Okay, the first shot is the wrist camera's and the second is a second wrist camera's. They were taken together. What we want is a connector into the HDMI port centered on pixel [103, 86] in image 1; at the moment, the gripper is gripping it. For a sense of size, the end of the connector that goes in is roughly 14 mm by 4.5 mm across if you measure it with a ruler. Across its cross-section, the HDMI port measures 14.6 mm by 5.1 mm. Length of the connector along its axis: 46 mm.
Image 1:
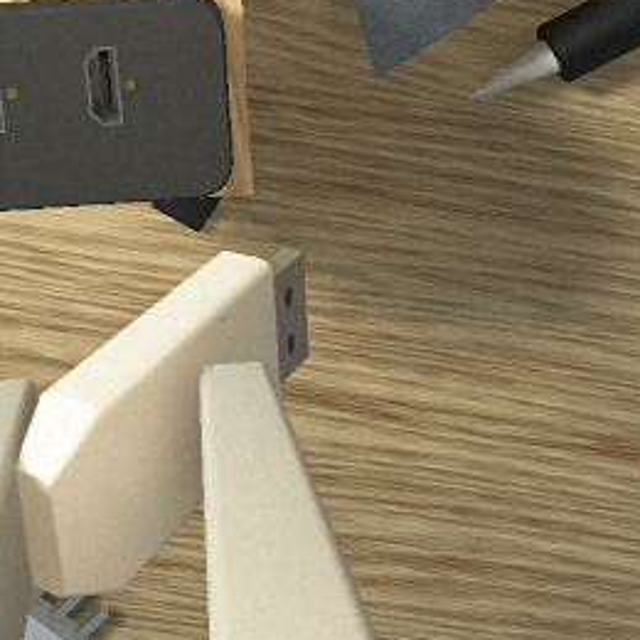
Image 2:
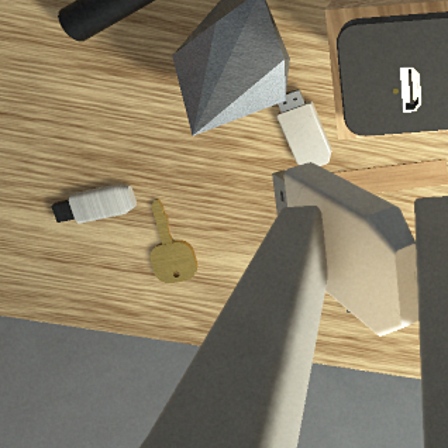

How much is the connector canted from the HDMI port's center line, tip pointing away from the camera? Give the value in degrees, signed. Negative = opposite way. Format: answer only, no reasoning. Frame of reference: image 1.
-7

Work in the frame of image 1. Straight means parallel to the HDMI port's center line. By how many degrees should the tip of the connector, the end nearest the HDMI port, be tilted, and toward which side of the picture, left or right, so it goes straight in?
33° to the left

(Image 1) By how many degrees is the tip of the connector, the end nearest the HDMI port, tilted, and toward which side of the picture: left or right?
33° to the right

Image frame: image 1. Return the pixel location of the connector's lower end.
x=290, y=299

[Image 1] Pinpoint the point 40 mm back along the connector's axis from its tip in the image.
x=81, y=495

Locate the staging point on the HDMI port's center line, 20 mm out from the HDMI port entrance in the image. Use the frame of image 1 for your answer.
x=95, y=118

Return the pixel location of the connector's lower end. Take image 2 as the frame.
x=285, y=201

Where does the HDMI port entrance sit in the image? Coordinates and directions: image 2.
x=411, y=89

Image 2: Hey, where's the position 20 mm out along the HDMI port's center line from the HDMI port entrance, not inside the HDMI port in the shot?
x=412, y=106

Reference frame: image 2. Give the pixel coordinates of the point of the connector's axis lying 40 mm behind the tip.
x=388, y=271

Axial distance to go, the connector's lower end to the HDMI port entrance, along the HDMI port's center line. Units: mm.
89 mm

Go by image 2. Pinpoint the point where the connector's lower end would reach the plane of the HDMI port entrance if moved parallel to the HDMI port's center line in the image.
x=328, y=88

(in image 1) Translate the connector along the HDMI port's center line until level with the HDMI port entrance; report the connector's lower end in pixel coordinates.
x=251, y=89

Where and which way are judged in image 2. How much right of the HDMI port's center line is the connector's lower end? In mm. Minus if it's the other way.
-28

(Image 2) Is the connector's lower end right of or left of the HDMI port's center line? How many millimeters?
Left, 28 mm
